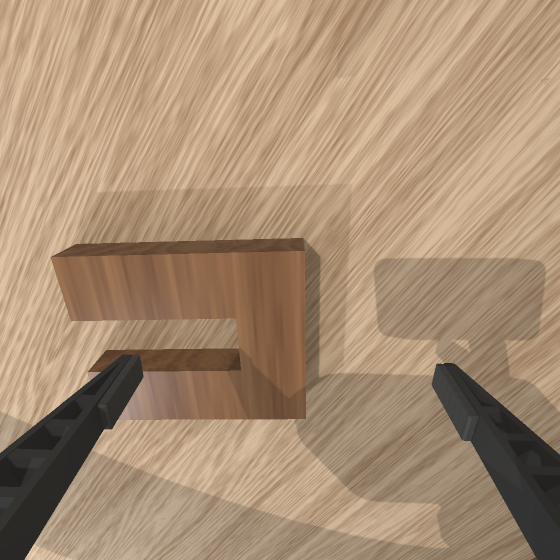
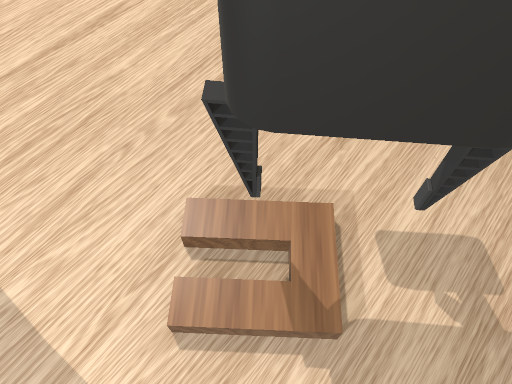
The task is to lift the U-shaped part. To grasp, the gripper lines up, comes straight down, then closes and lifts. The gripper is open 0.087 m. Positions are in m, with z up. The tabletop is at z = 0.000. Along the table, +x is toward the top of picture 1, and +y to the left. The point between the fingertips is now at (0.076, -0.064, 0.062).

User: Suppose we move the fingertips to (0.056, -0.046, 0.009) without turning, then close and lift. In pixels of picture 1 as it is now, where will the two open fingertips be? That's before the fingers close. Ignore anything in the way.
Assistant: (156, 328) and (342, 332)

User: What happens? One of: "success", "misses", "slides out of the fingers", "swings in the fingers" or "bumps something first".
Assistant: success

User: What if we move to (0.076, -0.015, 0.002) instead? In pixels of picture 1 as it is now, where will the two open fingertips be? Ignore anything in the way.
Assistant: (90, 283) and (276, 287)

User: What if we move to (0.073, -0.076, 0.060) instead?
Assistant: (186, 369) and (471, 377)
